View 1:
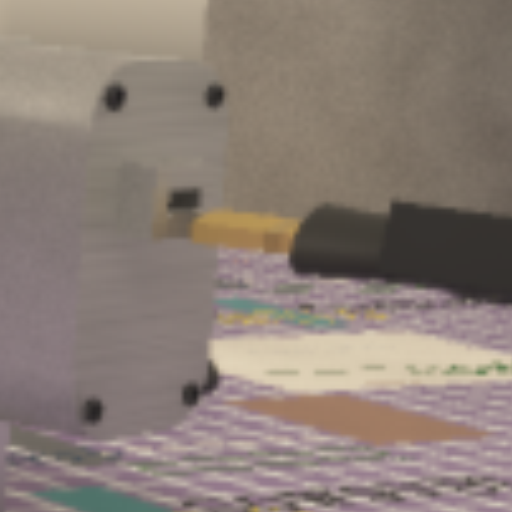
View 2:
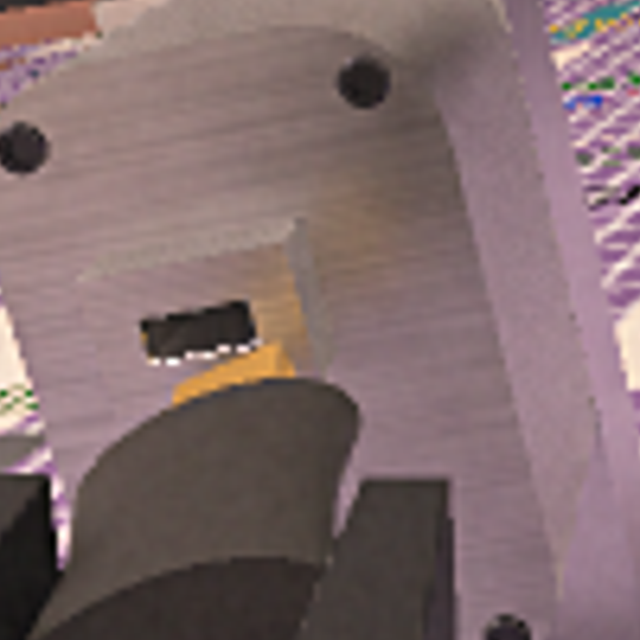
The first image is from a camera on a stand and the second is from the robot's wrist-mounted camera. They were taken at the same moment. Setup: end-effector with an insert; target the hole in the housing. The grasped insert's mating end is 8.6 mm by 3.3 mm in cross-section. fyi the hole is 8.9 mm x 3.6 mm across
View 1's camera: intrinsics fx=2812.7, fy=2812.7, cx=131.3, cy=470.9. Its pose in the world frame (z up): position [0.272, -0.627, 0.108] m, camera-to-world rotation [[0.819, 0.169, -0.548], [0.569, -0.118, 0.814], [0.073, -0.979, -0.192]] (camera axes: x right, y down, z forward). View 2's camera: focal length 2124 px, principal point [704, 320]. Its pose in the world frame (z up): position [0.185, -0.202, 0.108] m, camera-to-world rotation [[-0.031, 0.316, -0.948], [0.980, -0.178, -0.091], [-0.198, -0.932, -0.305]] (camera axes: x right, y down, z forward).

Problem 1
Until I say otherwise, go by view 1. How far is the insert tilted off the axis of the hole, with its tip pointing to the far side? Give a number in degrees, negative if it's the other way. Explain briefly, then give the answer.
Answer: Tip at [201, 225]
20 mm back along its center line: [319, 240]
If it were straight, that would be at [309, 241]
The difference has a component of 10.8 px to the far side
At about 3.27 px/mm, that's 10.8 / 3.27 = 3.3 mm
Its rear end leans asin(3.3 / 20) = 9° that way, so its tip points to the near side
Answer: -9
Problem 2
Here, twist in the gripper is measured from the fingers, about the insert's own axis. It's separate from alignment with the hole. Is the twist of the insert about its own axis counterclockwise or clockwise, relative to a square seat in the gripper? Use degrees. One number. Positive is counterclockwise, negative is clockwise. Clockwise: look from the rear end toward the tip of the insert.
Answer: 22
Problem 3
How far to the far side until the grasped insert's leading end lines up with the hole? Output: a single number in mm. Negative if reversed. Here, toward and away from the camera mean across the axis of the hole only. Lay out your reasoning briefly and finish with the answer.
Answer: View 1: tip at [201, 225], hole at [184, 200]
View 2: tip at [238, 379], hole at [198, 332]
Let g be the gap along the axis, d the offset away from view 1's camera, and s the offset downward in view 1
s ≈ 3.5 mm
In view 1 it looks 3.2 mm out along the axis: 0.84 g + 0.55 d = 3.2
In view 2 it looks 1.1 mm out along the axis: 0.41 g - 0.64 d + 0.66 s = 1.1
Solving: g = 1.8 mm, d = 3.1 mm
Answer: -3.1
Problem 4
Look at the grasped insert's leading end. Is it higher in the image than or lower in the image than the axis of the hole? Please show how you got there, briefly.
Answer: Tip at [201, 225], hole at [184, 200]
Gap along the axis ≈ 1.9 mm
Pushed straight in, it lands at [192, 224]
Its miss has a component of 22.1 px toward the bottom of the picture
Scale that way ≈ 6.36 px/mm
Offset = 22.1 / 6.36 = 3.5 mm
Answer: Lower
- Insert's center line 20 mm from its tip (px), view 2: [216, 469]
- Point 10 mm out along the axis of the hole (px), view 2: [163, 375]
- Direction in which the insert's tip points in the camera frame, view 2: [-0.13, -0.28, 0.95]
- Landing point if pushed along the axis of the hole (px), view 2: [243, 371]
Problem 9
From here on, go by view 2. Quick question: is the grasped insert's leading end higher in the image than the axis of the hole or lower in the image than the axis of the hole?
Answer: Lower
